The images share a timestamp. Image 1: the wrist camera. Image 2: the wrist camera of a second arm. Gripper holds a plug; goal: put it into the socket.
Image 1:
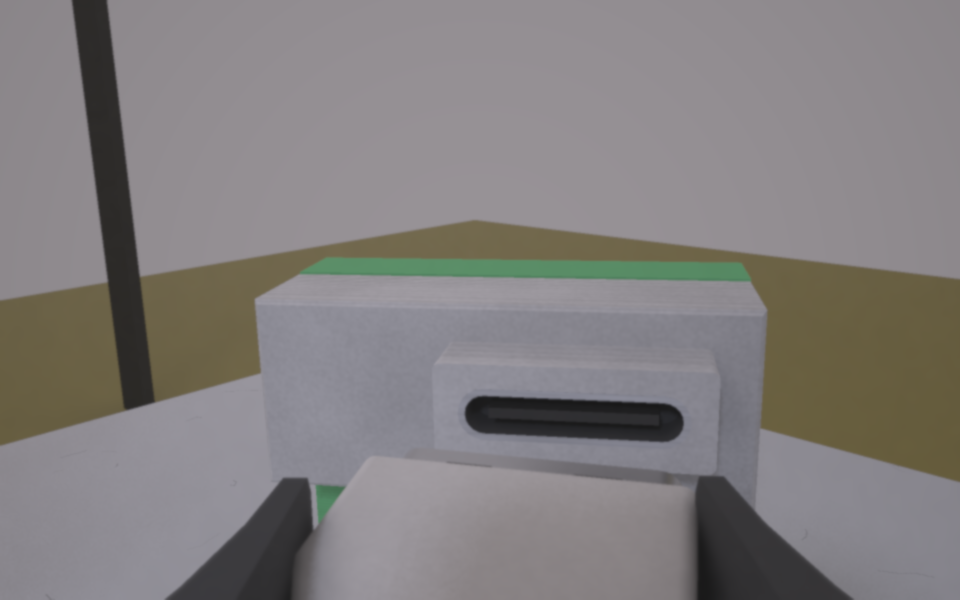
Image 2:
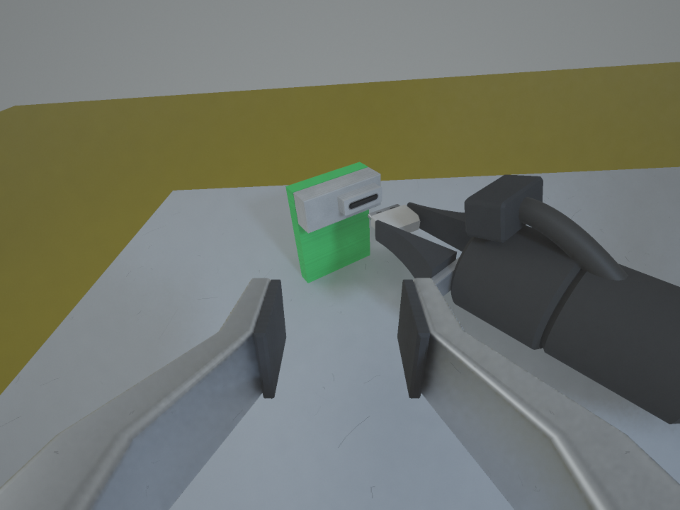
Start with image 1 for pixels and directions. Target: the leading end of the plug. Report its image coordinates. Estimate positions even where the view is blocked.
(537, 478)

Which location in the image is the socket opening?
(571, 418)

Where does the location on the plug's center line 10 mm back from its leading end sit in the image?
(518, 532)

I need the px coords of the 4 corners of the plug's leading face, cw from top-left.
(403, 444), (681, 471), (679, 515), (406, 486)

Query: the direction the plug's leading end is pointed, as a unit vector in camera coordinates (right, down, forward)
[0.24, -0.31, 0.92]

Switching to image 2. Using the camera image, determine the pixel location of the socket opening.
(363, 201)

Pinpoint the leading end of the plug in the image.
(383, 210)

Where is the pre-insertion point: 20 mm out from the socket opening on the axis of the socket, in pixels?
(377, 210)

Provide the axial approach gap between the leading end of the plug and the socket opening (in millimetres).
30

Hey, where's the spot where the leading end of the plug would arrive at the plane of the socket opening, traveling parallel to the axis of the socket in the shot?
(362, 196)

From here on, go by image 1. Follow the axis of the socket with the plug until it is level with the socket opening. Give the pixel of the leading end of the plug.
(561, 383)

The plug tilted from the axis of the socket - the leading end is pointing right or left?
Right

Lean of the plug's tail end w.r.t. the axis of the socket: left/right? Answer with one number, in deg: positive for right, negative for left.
-3

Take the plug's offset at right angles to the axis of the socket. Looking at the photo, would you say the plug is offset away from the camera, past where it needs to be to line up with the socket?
No

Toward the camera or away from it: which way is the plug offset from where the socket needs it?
Toward

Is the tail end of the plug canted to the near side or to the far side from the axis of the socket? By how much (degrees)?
5 deg to the far side

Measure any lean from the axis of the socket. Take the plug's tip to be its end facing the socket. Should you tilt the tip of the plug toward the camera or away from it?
away

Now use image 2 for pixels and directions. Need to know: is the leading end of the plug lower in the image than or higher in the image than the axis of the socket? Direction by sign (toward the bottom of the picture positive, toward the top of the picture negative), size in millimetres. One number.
-3

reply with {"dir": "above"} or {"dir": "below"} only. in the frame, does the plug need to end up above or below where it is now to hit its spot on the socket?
{"dir": "below"}
